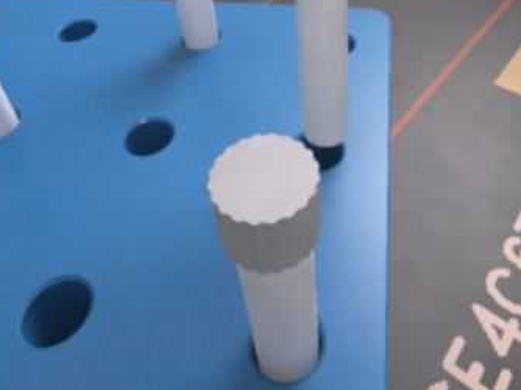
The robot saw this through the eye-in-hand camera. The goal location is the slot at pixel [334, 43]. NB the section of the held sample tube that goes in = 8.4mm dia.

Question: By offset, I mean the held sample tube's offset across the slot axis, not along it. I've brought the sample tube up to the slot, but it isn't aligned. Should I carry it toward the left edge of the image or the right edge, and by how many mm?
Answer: The right edge, 2.1 mm

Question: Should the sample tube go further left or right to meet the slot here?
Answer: right

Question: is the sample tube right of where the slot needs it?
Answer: no

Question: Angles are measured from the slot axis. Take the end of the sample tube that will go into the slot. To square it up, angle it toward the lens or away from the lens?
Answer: Away from the lens

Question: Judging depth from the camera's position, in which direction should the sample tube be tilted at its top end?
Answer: Toward the camera's position

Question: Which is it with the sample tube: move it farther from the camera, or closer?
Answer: Move it farther from the camera, 32.1 mm.
